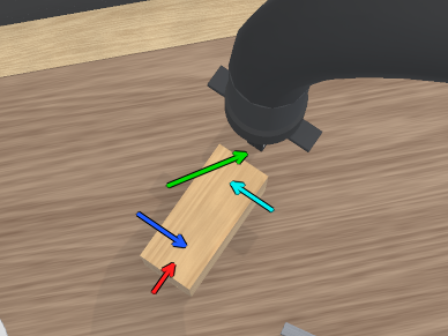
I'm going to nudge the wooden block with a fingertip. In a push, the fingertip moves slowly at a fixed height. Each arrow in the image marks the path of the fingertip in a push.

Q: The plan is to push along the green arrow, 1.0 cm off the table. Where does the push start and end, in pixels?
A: From (168, 185) to (245, 154)

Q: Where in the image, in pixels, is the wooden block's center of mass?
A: (205, 222)

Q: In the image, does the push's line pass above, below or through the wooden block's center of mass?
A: Above it

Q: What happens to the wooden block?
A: It slides, and turns clockwise by about 20° (seen from above).
